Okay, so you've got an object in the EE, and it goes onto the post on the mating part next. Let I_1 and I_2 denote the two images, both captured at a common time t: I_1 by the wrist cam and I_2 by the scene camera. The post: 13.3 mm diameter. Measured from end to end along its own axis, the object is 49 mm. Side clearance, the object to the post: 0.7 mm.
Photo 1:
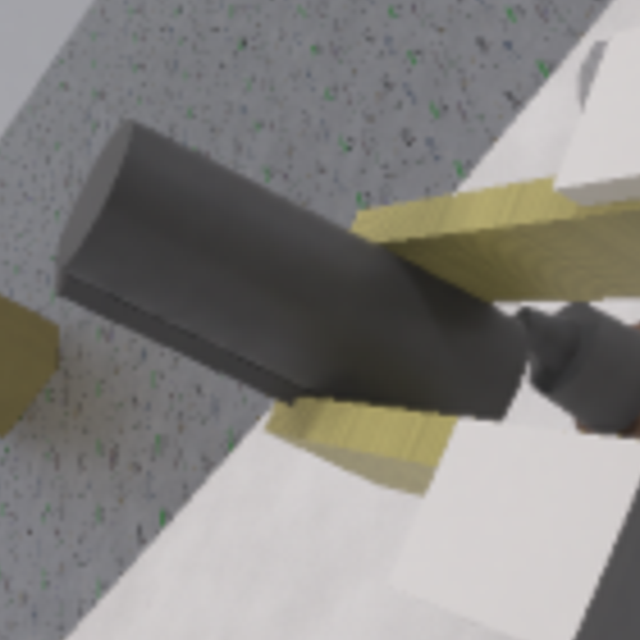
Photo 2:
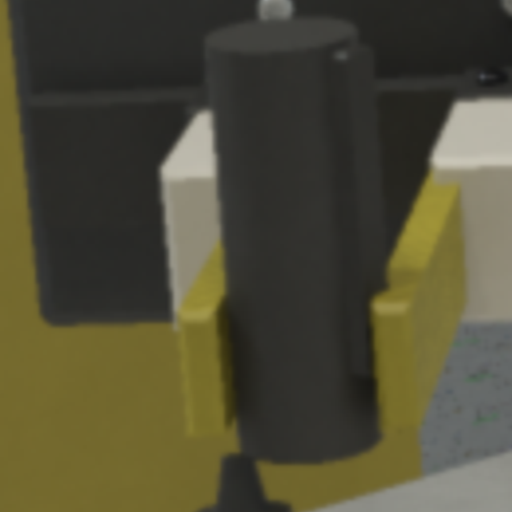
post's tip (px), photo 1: (519, 321)
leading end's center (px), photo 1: (483, 388)
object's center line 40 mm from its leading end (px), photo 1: (172, 232)
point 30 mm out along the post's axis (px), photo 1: (311, 195)
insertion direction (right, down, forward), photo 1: [0.85, 0.44, 0.28]
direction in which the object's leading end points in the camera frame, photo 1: [0.89, 0.42, 0.17]
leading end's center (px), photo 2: (311, 442)
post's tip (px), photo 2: (237, 455)
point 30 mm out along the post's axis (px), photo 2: (216, 206)
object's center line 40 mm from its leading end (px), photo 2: (286, 114)
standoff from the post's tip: 1 mm
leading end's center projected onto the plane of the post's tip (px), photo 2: (311, 451)
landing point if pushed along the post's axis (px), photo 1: (490, 392)
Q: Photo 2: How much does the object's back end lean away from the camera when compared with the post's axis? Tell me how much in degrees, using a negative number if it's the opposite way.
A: -6.7
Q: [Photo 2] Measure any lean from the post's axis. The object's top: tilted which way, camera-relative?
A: Toward the camera.
